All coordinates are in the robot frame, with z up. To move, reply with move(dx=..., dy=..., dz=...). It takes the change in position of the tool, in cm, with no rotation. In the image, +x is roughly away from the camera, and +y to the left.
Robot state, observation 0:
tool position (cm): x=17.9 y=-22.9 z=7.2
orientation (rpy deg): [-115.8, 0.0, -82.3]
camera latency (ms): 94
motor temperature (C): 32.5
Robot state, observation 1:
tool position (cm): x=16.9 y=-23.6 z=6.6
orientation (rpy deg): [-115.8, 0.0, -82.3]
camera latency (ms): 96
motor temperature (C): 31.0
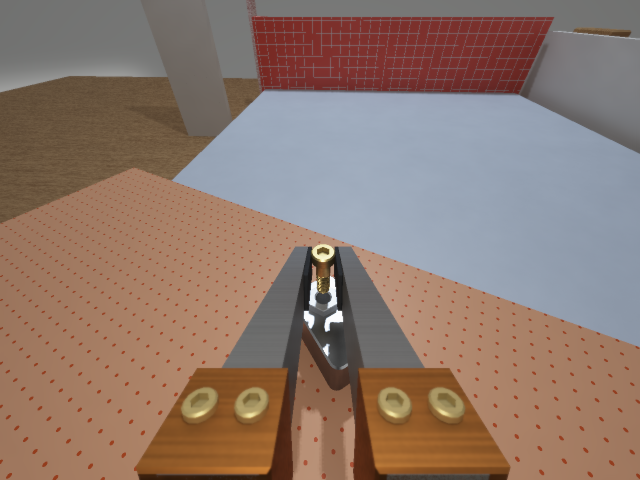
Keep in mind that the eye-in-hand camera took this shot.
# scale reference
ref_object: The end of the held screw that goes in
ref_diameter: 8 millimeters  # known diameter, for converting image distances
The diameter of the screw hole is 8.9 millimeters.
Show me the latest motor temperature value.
31.0 C

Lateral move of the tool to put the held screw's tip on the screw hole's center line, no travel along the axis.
move(dx=0.0, dy=0.0, dz=0.0)

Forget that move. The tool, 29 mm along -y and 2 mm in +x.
move(dx=0.2, dy=-2.9, dz=0.0)
